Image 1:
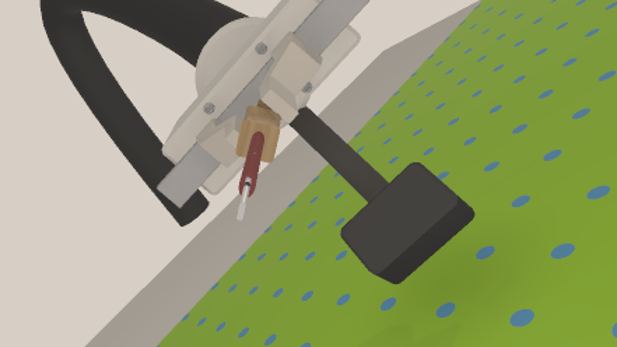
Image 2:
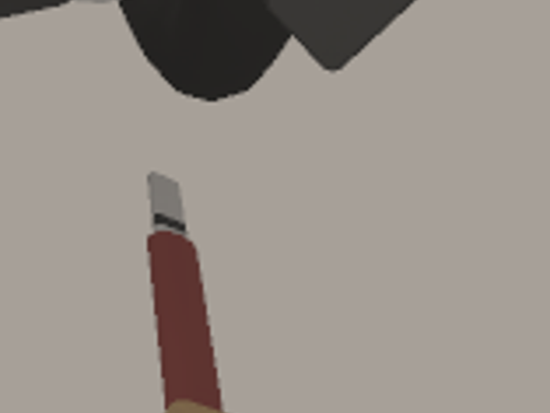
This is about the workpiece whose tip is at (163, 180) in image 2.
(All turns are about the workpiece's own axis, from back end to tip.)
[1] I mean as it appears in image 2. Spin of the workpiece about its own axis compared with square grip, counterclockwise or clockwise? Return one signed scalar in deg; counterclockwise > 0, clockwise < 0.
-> -29.8
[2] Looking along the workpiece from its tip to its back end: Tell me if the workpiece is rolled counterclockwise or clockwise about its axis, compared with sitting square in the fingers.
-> counterclockwise
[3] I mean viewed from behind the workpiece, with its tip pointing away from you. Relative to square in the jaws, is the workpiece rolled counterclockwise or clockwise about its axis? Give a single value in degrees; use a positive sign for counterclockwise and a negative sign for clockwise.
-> -29.8
